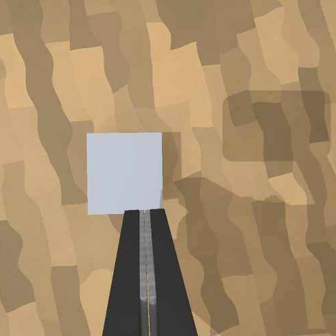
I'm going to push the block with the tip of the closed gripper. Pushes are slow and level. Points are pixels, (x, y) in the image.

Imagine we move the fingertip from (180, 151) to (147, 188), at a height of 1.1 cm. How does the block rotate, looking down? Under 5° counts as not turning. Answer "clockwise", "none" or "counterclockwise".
clockwise
